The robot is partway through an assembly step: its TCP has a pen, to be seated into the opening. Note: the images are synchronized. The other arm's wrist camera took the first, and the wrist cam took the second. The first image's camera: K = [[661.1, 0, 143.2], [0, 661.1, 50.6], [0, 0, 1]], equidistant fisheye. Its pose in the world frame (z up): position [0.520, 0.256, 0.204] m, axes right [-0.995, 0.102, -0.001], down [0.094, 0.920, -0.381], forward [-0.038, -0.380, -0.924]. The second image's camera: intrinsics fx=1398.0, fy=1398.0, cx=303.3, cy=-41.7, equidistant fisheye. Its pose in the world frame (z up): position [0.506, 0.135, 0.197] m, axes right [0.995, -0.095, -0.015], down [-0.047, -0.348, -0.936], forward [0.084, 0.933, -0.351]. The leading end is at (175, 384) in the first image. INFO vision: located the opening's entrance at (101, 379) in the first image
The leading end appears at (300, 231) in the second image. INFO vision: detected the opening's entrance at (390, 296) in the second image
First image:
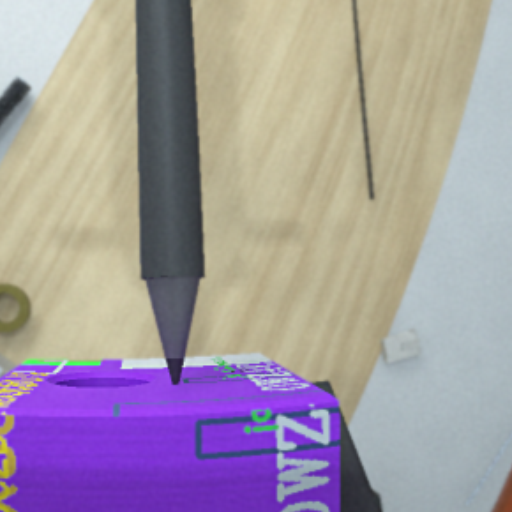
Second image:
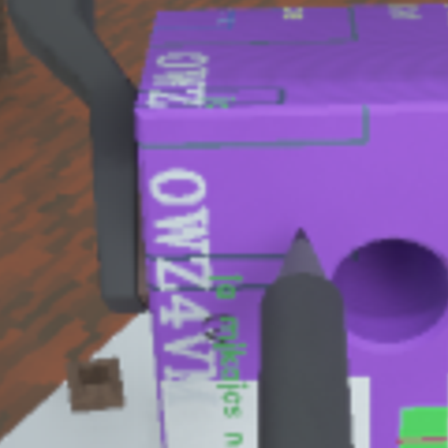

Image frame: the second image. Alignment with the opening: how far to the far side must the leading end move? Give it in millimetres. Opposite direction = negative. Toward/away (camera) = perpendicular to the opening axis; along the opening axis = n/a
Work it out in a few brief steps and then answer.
The second image: leading end at (300, 231), opening at (390, 296)
The first image: leading end at (175, 384), opening at (101, 379)
Let g be the gap along the axis, d the offset away from the second image's camera, and s the offset to the right in the second image
s ≈ -9.4 mm
In the second image it looks -8.5 mm out along the axis: 0.53 g + 0.85 d + 0.05 s = -8.5
In the first image it looks -1.0 mm out along the axis: 0.99 g + 0.15 d = -1.0
Solving: g = 0.5 mm, d = -9.7 mm
So: 9.7
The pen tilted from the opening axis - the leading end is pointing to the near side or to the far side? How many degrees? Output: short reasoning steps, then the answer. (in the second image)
Leading end at (300, 231)
30 mm back along its center line: (304, 407)
If it were straight, that would be at (306, 389)
The difference has a component of 18.4 px to the far side
At about 8.71 px/mm, that's 18.4 / 8.71 = 2.1 mm
Its tail end leans asin(2.1 / 30) = 4° that way, so its leading end points to the near side
So: 4° to the near side
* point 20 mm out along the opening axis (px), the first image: (98, 243)
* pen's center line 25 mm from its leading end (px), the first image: (170, 199)
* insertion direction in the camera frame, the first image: [0.03, 0.94, -0.34]
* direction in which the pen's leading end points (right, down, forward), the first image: [0.02, 0.91, -0.40]
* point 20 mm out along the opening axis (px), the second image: (405, 398)
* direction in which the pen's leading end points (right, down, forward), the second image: [-0.01, -0.37, 0.93]
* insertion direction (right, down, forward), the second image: [-0.02, -0.31, 0.95]
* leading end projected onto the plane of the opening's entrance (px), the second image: (300, 229)
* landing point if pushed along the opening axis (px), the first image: (175, 387)
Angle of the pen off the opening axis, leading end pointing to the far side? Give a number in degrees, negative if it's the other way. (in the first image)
-4
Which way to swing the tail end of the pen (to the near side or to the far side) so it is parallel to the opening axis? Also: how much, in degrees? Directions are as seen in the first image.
4° to the near side
